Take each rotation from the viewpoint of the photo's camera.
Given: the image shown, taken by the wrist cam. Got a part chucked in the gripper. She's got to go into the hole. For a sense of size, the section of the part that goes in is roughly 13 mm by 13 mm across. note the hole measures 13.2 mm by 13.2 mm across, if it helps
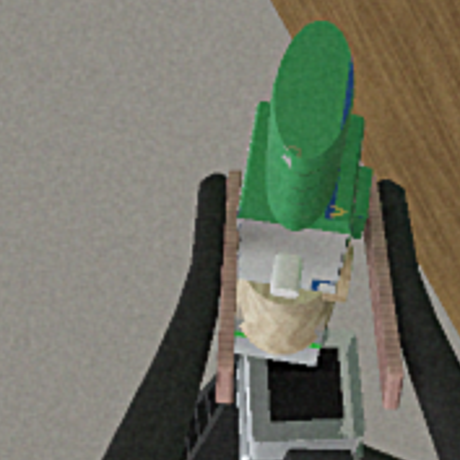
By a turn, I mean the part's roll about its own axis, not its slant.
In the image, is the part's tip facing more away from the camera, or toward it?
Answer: Away
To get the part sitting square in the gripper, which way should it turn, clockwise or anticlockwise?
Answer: Anticlockwise
